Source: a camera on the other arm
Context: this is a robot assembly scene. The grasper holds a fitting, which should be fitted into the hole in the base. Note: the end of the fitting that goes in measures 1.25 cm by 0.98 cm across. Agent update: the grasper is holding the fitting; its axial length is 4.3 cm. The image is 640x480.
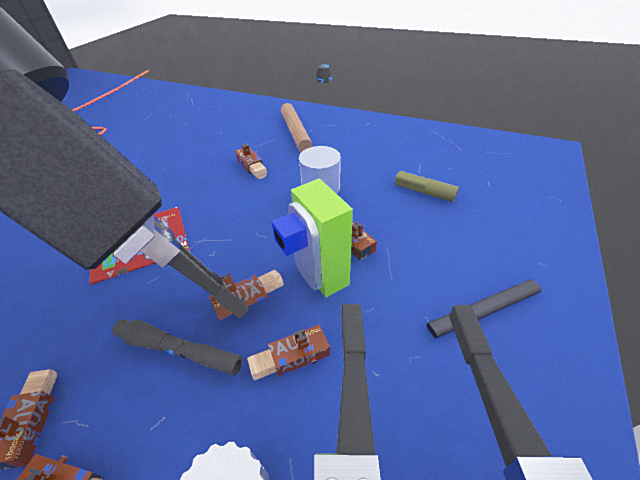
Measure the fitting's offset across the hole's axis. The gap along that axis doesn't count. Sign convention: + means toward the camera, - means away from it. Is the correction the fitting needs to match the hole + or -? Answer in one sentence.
The correction is +.

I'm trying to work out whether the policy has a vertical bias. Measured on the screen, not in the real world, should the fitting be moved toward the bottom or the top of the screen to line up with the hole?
Top

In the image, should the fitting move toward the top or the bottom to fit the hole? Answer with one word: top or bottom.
top
